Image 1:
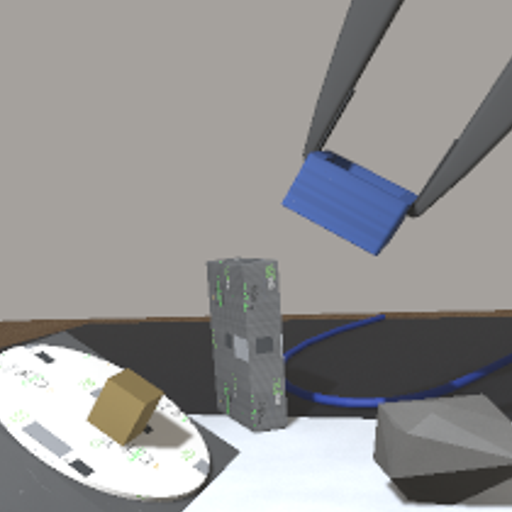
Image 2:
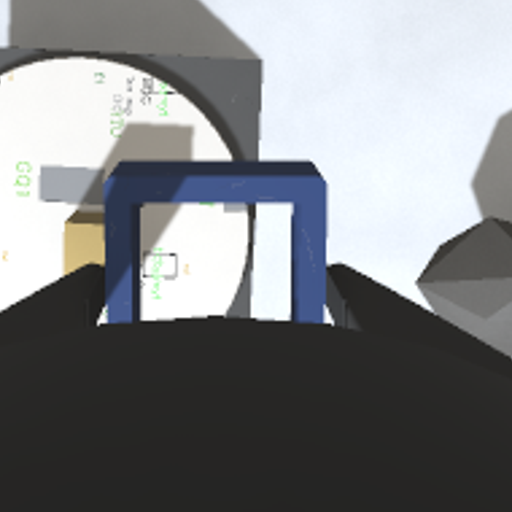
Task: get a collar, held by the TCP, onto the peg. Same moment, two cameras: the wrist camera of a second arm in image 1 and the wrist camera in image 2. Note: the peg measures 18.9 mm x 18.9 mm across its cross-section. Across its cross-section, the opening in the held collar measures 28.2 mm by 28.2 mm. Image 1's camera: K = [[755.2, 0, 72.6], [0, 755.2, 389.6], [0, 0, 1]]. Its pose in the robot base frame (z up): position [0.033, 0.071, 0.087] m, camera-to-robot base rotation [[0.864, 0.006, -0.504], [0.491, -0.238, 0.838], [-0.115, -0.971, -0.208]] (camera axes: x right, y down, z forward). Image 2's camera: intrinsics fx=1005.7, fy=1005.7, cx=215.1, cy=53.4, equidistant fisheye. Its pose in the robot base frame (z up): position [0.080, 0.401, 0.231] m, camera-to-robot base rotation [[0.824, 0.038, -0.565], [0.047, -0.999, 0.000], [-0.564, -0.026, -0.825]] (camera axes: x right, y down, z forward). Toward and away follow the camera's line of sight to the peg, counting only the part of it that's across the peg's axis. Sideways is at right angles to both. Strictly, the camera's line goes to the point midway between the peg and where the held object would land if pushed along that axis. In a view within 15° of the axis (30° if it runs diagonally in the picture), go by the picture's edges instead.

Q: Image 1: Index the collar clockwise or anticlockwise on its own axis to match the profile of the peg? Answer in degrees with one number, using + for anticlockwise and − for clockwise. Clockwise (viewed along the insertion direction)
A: -3
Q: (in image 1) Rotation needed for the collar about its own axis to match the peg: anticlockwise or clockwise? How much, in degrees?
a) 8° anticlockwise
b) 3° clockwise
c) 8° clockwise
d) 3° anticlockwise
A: b
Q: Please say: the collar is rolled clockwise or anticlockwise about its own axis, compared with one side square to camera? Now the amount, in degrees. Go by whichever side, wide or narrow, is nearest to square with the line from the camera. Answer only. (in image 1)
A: 5° clockwise
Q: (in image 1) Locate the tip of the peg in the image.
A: (136, 385)
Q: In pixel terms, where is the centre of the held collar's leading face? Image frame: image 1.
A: (336, 224)
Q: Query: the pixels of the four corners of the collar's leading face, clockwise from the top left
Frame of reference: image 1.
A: (280, 204), (302, 196), (389, 242), (376, 256)
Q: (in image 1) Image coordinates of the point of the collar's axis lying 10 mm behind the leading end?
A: (352, 199)
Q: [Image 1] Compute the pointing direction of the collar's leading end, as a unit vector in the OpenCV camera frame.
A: [-0.37, 0.79, 0.49]
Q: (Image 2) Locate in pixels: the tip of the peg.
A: (96, 257)
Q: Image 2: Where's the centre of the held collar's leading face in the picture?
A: (215, 258)
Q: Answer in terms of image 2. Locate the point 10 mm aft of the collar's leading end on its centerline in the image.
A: (215, 272)
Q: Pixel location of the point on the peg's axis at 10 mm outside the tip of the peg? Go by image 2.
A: (92, 265)
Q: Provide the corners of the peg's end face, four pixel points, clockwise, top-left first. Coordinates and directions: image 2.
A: (64, 222), (131, 226), (129, 292), (62, 288)
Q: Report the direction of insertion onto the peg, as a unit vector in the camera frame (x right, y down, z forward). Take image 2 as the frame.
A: [0.00, 0.00, 1.00]
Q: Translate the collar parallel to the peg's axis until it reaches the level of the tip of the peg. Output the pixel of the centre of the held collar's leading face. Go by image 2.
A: (215, 193)
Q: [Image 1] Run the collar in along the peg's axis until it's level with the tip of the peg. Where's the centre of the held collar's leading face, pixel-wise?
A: (218, 416)
